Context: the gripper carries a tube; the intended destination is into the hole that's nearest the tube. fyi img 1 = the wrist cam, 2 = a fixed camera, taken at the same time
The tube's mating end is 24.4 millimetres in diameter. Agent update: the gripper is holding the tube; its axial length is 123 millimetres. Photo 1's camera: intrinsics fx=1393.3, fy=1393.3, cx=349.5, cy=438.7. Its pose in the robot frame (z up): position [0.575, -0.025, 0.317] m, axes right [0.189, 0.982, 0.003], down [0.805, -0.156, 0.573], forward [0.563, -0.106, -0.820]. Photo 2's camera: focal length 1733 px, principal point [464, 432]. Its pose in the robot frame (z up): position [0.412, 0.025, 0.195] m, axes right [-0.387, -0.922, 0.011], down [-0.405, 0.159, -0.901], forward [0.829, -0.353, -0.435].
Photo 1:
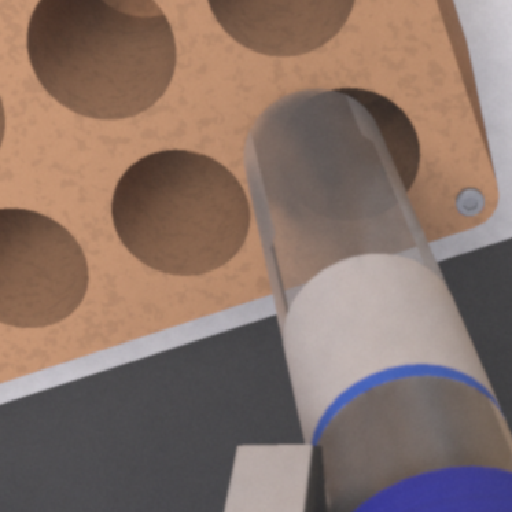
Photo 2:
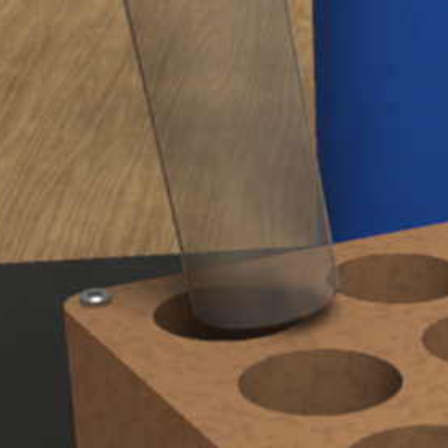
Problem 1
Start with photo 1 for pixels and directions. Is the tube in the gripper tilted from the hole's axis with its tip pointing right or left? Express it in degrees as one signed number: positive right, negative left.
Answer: -9
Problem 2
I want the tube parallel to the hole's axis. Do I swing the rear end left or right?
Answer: left
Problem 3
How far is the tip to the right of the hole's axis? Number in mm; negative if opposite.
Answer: -6.4
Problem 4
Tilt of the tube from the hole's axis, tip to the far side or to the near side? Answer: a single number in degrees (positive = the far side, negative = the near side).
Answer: 0
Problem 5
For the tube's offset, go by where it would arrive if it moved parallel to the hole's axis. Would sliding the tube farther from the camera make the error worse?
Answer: No
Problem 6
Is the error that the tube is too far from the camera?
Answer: No
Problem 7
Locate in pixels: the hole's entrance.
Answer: [349, 156]
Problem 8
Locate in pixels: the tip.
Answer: [312, 153]
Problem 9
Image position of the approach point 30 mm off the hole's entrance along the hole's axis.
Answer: [349, 233]
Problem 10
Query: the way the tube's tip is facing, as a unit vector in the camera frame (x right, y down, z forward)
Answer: [-0.15, -0.57, 0.81]
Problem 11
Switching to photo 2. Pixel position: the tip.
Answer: [267, 302]
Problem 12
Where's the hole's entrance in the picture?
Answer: [229, 312]
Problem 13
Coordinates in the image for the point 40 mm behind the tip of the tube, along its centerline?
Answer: [219, 66]
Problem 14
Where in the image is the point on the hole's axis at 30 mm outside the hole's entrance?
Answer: [220, 136]
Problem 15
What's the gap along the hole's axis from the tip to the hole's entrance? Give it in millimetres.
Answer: 1.8 mm
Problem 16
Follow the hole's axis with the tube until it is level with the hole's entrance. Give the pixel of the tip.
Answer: [268, 312]
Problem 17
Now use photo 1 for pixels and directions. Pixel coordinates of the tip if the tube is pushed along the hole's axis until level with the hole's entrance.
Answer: [313, 149]
